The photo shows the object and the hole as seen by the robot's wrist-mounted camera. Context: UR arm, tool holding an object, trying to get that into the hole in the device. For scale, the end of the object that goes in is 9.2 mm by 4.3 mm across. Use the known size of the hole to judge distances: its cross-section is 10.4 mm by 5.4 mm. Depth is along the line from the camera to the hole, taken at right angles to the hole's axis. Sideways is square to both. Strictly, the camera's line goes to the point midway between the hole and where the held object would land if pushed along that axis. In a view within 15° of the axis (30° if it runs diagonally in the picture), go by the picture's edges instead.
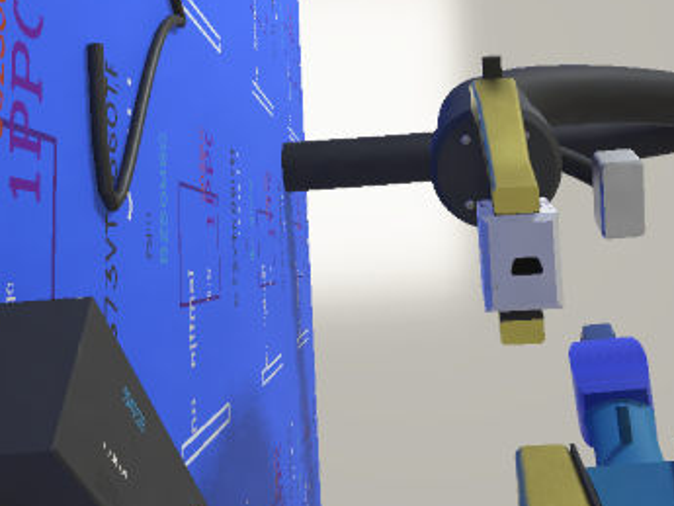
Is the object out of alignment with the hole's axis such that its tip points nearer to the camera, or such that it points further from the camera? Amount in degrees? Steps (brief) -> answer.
Tip at [597, 331]
50 mm back along its center line: [623, 435]
If it were straight, that would be at [646, 412]
The difference has a component of 11.8 px further from the camera
At about 5.05 px/mm, that's 11.8 / 5.05 = 2.3 mm
Its rear end leans asin(2.3 / 50) = 3° that way, so its tip points nearer to the camera
So: nearer, 3°
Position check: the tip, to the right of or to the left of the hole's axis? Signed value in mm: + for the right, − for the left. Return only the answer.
9.5
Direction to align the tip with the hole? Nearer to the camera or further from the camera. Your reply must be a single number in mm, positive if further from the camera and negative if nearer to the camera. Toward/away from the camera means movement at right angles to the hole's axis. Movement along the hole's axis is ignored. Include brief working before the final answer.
Tip at [597, 331], hole at [526, 266]
Gap along the axis ≈ 61.5 mm
Pushed straight in, it lands at [562, 274]
Its miss has a component of 23.8 px further from the camera
Scale that way ≈ 2.9 px/mm
Offset = 23.8 / 2.9 = 8.2 mm
So: -8.2
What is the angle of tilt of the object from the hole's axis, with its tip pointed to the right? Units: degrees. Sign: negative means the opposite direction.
7
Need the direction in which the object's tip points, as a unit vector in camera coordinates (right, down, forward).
[0.13, -0.13, 0.98]
